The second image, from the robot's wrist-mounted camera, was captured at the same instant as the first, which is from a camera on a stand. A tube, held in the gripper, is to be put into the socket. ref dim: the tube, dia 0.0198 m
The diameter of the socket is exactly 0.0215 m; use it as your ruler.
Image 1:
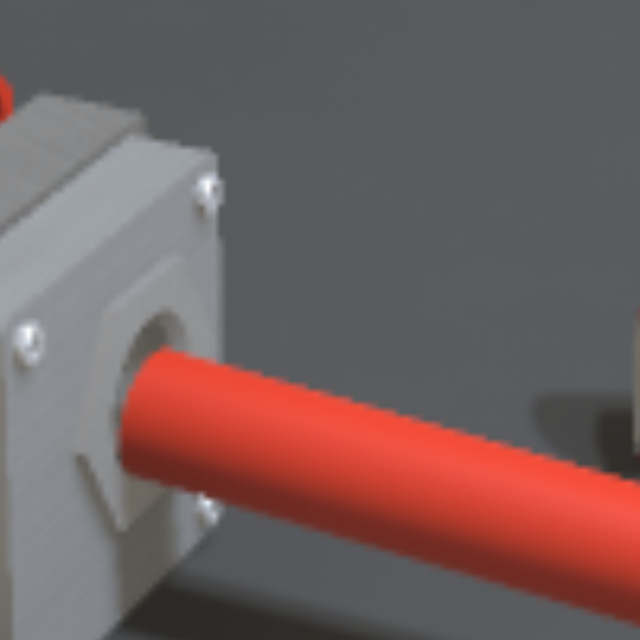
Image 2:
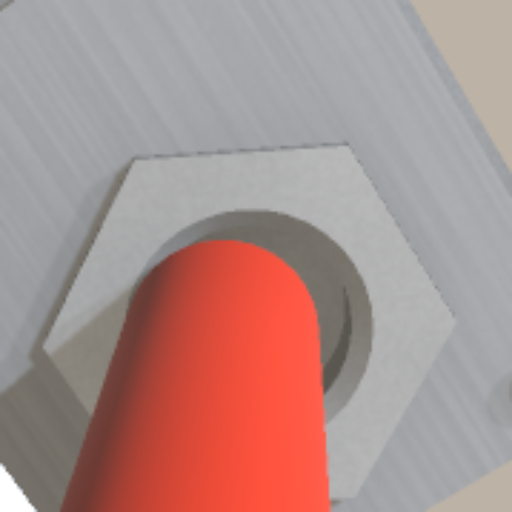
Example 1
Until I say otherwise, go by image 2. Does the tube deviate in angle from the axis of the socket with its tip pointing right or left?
Right
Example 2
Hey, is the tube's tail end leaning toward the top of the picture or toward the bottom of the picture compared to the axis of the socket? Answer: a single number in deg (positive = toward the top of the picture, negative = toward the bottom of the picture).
0.4
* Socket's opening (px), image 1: [151, 394]
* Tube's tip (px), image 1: [151, 413]
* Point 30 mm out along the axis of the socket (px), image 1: [336, 435]
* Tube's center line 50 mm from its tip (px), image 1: [456, 501]
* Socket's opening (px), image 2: [247, 334]
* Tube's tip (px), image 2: [221, 336]
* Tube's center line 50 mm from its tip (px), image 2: [200, 491]
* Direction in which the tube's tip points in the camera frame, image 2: [0.11, -0.38, 0.92]
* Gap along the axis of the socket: 0.7 mm
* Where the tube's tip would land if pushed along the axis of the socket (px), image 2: [221, 334]
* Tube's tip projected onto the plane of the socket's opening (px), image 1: [147, 412]
